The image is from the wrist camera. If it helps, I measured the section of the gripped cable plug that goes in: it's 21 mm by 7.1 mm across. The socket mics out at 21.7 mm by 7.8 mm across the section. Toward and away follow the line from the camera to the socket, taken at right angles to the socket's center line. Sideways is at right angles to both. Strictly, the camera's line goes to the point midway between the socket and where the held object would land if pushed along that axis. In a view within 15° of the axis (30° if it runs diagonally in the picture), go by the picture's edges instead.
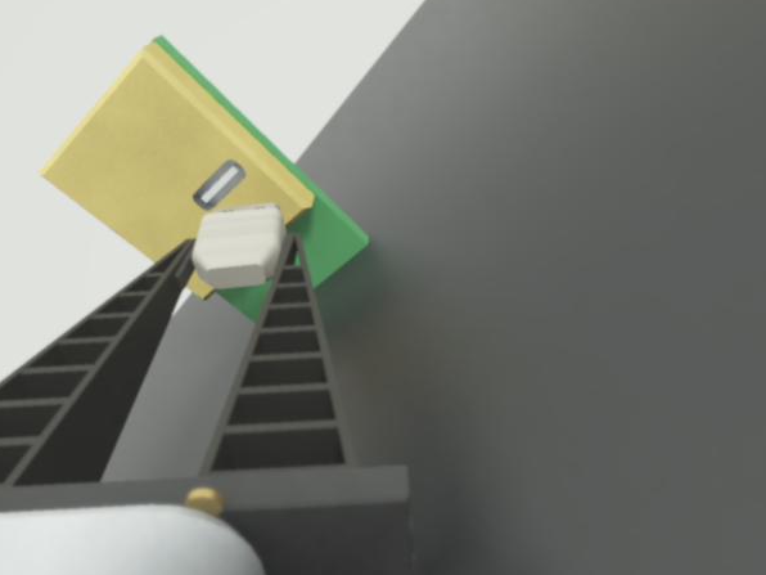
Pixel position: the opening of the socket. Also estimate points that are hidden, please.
(218, 185)
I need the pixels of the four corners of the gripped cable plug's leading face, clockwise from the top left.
(209, 208), (278, 201), (283, 221), (215, 227)
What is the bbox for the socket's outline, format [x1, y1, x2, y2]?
[189, 156, 249, 213]
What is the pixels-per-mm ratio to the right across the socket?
3.2
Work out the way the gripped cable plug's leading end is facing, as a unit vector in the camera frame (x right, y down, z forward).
[-0.12, -0.65, 0.75]
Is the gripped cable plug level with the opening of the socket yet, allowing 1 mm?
No
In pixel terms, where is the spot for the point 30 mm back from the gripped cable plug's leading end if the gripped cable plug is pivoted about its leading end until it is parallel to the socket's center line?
(222, 262)
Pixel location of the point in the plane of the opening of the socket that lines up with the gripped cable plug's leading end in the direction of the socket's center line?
(258, 191)
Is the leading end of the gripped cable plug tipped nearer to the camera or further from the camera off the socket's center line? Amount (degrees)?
Nearer, 3°
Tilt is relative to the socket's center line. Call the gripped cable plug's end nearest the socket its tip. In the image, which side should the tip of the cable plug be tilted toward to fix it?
Right
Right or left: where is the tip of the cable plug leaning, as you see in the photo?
left
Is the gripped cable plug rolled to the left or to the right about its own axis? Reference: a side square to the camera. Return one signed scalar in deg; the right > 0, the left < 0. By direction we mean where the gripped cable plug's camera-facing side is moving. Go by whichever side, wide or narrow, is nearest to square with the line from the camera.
-20
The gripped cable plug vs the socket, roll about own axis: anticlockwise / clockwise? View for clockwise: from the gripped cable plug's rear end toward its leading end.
Clockwise
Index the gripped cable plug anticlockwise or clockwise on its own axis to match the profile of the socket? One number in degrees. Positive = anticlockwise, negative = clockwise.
38
